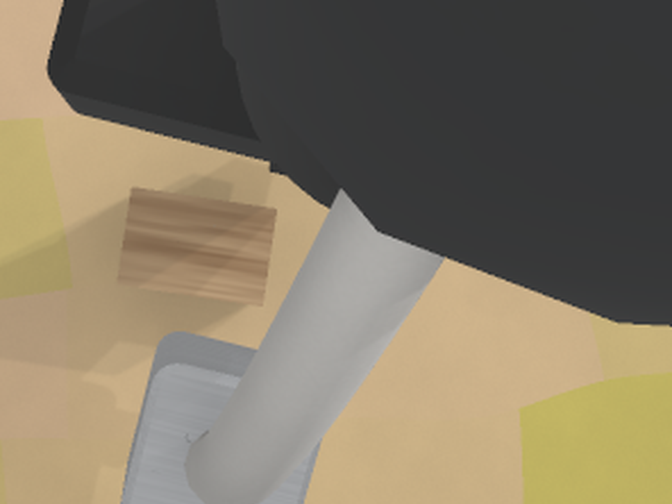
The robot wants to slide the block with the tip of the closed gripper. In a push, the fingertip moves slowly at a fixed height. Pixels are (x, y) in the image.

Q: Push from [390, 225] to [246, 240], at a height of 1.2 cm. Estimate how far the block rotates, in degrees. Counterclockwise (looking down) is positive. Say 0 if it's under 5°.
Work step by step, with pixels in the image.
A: In the image, it goes mostly left.
The center of mass is at [196, 246].
The push's line passes through the center of mass.
Pushing left, through the center of mass, slides it with almost no turn.
Answer: 0
